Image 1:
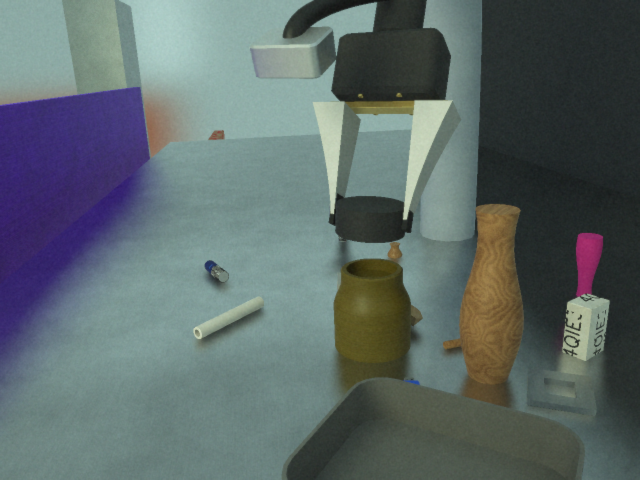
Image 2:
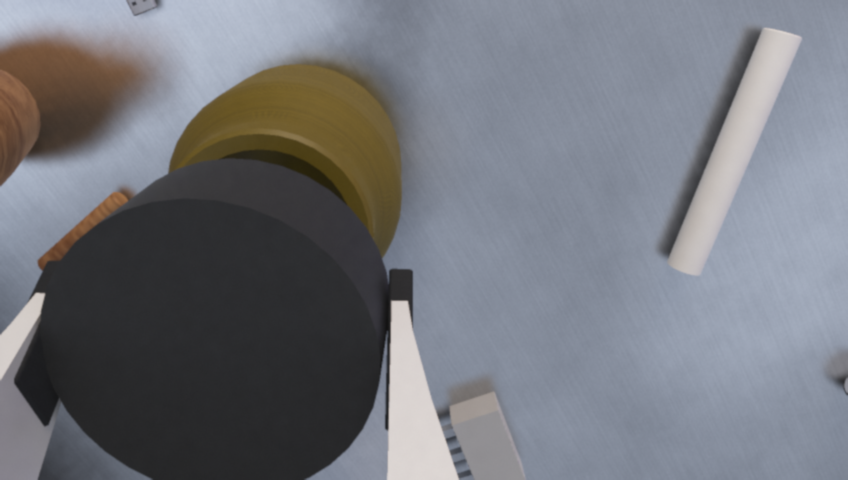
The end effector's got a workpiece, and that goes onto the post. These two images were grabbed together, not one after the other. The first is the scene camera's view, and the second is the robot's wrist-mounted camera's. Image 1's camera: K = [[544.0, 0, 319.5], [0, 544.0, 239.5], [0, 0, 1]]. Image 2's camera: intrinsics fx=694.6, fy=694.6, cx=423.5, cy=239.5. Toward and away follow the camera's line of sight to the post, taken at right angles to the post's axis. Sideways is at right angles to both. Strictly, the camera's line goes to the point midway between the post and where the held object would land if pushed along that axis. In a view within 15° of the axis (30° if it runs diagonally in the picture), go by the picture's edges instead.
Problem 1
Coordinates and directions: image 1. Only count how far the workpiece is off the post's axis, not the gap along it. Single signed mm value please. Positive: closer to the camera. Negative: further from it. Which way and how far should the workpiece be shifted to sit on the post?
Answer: 2
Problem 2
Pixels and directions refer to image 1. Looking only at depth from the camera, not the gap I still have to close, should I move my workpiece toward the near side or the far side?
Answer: Toward the near side.
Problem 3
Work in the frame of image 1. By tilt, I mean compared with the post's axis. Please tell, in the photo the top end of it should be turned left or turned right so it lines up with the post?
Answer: left
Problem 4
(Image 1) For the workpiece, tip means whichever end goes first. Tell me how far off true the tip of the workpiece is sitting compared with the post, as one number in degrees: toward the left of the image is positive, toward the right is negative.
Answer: 3°
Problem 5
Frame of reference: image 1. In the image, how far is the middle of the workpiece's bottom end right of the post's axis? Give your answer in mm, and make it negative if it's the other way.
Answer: -1
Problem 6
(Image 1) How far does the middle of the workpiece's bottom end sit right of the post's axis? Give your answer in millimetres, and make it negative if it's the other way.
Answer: -1
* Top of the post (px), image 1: [371, 268]
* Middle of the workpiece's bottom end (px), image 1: [369, 232]
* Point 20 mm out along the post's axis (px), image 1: [371, 246]
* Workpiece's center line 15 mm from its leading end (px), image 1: [370, 215]
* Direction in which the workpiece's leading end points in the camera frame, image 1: [-0.02, 0.95, 0.30]
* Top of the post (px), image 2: [266, 236]
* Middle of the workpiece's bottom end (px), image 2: [248, 296]
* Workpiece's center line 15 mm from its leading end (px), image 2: [227, 331]
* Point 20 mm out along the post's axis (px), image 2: [250, 266]
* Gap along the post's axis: 32 mm
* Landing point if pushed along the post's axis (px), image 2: [273, 243]
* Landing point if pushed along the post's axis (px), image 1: [370, 267]
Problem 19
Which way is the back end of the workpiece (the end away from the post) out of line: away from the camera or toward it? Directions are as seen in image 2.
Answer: Away from the camera
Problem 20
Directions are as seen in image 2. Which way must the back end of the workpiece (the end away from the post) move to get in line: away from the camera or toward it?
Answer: Toward it
